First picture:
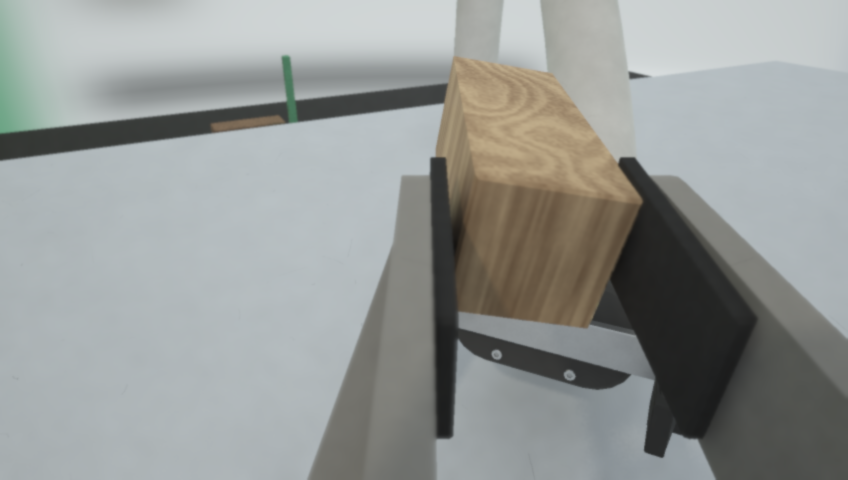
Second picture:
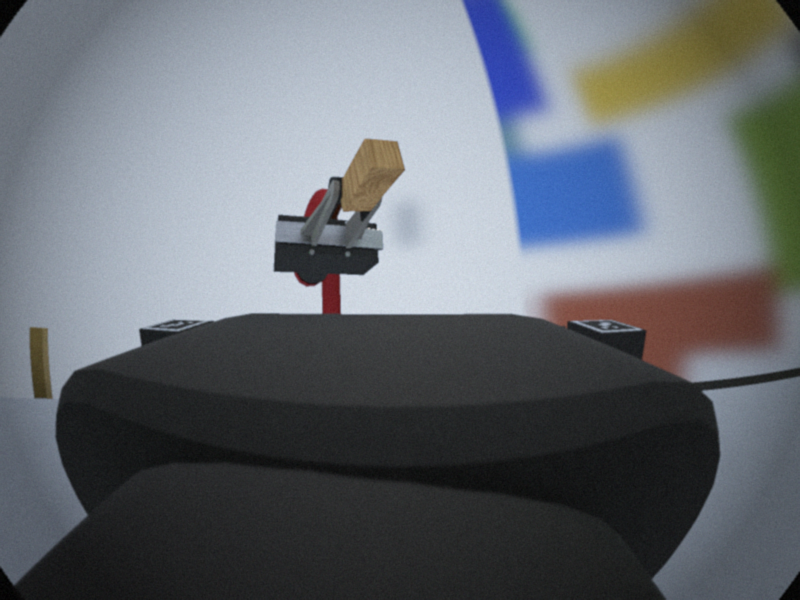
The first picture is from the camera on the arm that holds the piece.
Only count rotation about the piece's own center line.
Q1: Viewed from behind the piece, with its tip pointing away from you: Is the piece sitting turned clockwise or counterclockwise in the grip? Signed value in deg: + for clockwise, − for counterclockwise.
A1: +10

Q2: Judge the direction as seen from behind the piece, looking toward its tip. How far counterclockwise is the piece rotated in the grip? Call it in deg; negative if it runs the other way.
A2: -10
